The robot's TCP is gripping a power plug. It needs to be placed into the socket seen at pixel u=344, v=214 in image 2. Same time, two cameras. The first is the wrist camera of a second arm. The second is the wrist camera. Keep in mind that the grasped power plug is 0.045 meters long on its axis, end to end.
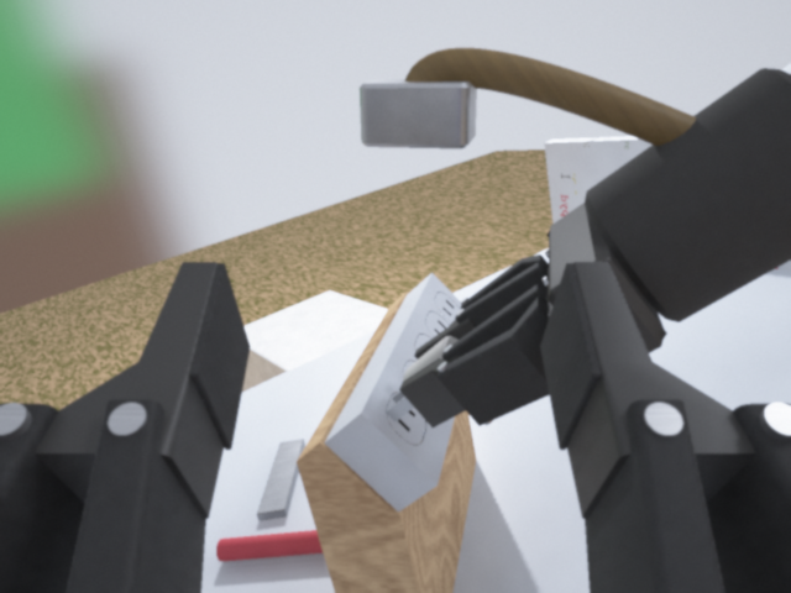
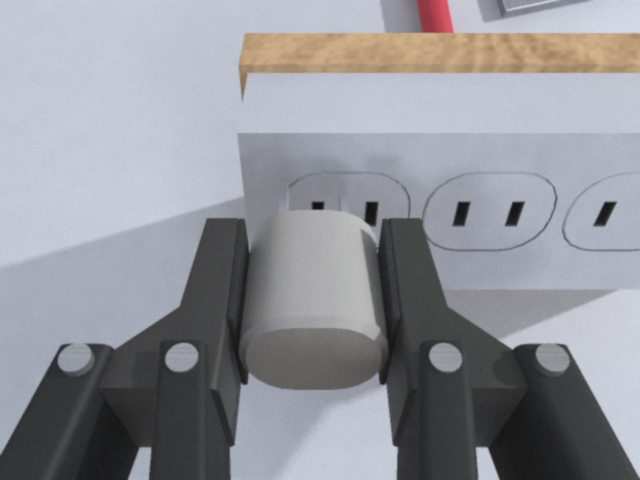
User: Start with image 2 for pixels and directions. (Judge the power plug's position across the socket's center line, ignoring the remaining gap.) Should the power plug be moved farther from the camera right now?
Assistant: Yes
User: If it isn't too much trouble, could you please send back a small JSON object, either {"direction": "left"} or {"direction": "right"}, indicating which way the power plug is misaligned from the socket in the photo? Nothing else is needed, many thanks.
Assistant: {"direction": "left"}
